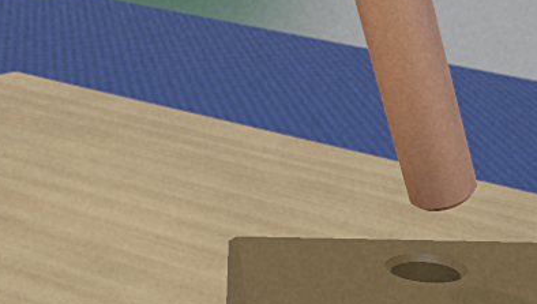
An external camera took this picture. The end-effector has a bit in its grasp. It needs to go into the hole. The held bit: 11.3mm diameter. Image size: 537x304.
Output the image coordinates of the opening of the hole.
[426, 267]
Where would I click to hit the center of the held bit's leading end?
[444, 197]
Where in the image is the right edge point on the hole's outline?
[462, 270]
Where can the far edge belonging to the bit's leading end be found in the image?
[443, 184]
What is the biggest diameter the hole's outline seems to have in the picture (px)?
71 px
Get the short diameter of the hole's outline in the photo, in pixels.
24 px
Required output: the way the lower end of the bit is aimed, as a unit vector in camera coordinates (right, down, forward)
[0.24, 0.83, 0.51]
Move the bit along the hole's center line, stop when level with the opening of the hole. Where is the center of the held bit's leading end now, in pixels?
[437, 269]
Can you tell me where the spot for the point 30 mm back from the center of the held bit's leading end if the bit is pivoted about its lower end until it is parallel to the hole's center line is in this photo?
[461, 11]
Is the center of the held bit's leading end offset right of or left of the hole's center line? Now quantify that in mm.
Right, 2 mm
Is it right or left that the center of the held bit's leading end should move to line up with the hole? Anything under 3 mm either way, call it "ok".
ok
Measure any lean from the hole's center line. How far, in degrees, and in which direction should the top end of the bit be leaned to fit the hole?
17° to the right
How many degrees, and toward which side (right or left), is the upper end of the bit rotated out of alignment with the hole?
17° to the left
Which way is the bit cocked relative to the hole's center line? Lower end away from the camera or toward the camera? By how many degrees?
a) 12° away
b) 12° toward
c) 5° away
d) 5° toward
a
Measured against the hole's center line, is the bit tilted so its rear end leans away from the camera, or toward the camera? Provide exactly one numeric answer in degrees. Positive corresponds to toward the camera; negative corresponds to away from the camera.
12
